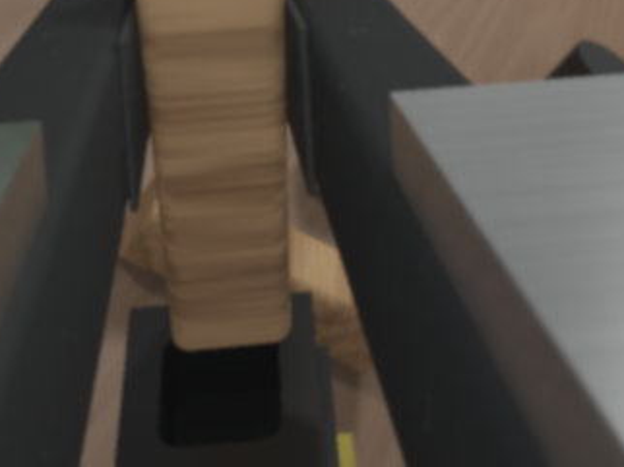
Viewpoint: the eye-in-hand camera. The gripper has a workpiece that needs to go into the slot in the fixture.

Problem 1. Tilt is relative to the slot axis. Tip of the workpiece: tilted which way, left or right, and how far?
4° to the left
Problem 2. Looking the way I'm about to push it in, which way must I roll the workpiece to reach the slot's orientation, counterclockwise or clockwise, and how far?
Clockwise, 3°.
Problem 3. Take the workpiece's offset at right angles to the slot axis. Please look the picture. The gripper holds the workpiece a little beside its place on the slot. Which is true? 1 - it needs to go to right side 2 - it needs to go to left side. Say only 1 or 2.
2
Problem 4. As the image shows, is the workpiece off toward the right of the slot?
Yes
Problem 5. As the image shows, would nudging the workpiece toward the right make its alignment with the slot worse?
Yes
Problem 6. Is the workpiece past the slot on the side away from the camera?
Yes
